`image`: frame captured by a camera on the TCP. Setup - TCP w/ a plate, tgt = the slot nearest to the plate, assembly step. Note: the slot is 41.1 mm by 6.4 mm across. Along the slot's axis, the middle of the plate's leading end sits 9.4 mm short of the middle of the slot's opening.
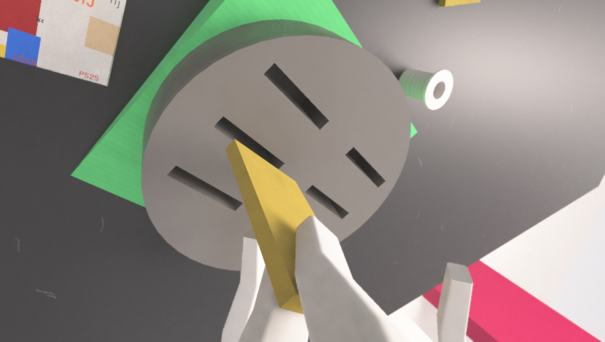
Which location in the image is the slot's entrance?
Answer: [252, 146]
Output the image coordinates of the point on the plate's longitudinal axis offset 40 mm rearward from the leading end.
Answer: [292, 227]
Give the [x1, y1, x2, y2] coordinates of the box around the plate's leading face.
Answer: [225, 138, 295, 188]
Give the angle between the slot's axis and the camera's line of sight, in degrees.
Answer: 34°
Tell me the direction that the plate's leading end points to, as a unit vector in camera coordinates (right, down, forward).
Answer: [-0.36, -0.57, 0.74]
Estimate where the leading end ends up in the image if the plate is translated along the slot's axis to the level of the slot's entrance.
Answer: [258, 155]
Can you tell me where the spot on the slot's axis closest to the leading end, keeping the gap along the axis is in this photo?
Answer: [257, 157]
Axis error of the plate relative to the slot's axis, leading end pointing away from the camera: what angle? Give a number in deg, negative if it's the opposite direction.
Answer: 0
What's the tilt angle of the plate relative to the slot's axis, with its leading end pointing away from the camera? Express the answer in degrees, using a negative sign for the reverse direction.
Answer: 0
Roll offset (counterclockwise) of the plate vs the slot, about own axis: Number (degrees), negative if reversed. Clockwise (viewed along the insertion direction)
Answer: 1
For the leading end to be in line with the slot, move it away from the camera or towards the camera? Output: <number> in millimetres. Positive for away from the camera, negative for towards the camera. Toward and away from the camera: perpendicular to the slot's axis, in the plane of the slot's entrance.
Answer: -6.0
